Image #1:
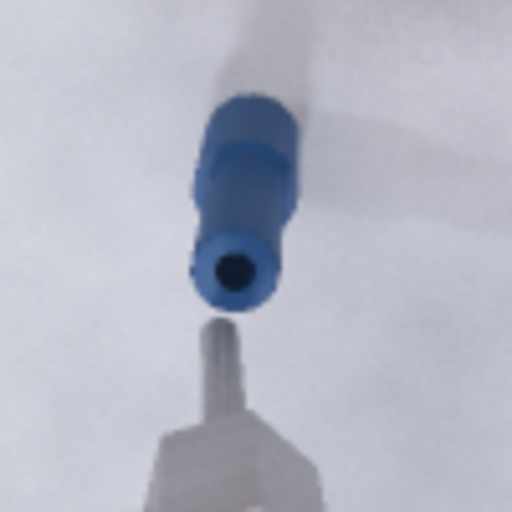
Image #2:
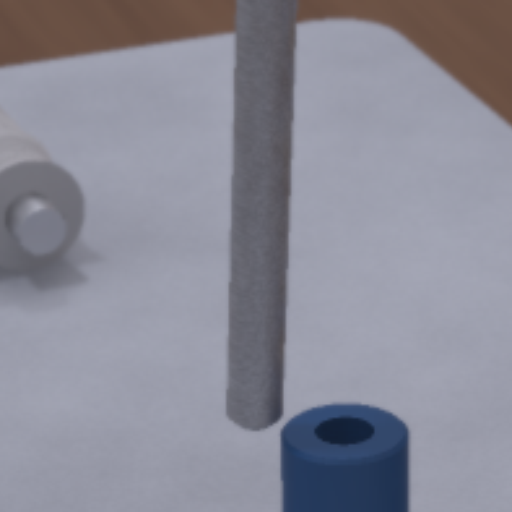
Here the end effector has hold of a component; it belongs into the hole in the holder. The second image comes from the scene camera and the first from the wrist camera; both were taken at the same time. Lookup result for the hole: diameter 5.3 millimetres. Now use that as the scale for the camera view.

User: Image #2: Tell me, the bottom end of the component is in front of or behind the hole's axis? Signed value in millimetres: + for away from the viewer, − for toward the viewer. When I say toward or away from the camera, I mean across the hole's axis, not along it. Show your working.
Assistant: Image #2: tip at (254, 421), hole at (344, 430)
Image #1: tip at (219, 333), hole at (235, 271)
Let g be the gap along the axis, d the offset away from image #2's camera, and s the offset to the right in image #2
s ≈ -7.9 mm
In image #2 it looks 1.0 mm out along the axis: 0.89 g + 0.46 d + 0.01 s = 1.0
In image #1 it looks -1.0 mm across the axis (right is positive): -0.98 d + 0.22 s = -1.0
Solving: g = 1.6 mm, d = -0.8 mm
=> -0.8
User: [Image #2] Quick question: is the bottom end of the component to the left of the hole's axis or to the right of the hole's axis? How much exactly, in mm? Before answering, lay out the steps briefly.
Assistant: Tip at (254, 421), hole at (344, 430)
Gap along the axis ≈ 1.6 mm
Pushed straight in, it lands at (254, 436)
Its miss has a component of 90.0 px to the left
Scale that way ≈ 11.44 px/mm
Offset = 90.0 / 11.44 = 7.9 mm
=> left, 7.9 mm
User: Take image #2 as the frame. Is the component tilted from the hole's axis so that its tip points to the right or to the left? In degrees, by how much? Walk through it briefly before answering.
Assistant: Tip at (254, 421)
30 mm back along its center line: (263, 104)
If it were straight, that would be at (243, 96)
The difference has a component of 20.0 px to the right
At about 12.17 px/mm, that's 20.0 / 12.17 = 1.6 mm
Its rear end leans asin(1.6 / 30) = 3° that way, so its tip points to the left
=> left, 3 deg
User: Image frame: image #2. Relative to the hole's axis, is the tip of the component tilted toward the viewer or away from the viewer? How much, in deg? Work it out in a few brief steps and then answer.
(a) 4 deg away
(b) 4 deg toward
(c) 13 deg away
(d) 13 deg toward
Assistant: If it were straight, the component would be seen about 63° from end-on
It's seen about 59° from end-on
Its rear end leans 63 - 59 = 4° toward the viewer, so its tip points away from the viewer
=> a
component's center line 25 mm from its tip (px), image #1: (224, 407)
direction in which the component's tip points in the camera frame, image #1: [-0.08, -0.31, 0.95]
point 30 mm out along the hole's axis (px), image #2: (339, 109)
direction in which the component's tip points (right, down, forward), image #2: [-0.06, 0.85, 0.53]
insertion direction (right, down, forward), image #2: [-0.01, 0.88, 0.48]
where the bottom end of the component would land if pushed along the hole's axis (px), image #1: (220, 328)
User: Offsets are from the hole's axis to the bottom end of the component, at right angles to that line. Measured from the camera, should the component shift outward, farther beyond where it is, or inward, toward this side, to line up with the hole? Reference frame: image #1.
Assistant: Inward
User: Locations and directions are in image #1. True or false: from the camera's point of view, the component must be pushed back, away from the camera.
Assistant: False
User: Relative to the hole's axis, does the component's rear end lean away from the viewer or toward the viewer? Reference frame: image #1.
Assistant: toward
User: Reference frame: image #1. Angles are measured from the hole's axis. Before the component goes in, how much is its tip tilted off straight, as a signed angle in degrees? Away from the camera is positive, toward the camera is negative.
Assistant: +2°
